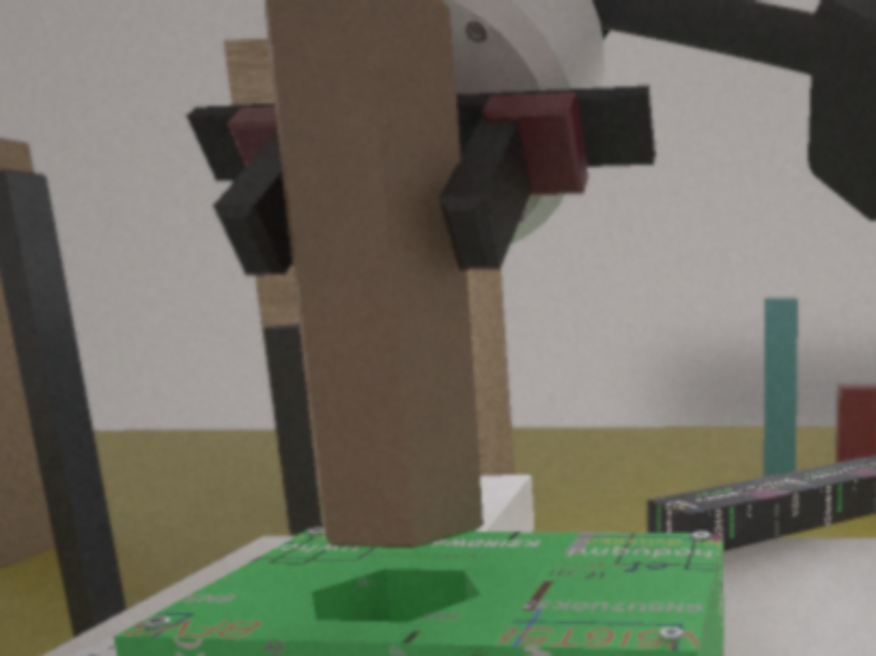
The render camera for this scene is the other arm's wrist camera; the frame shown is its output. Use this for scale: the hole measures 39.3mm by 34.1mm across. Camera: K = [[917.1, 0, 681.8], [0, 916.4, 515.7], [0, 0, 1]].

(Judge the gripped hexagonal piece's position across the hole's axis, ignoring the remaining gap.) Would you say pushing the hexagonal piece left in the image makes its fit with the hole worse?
No
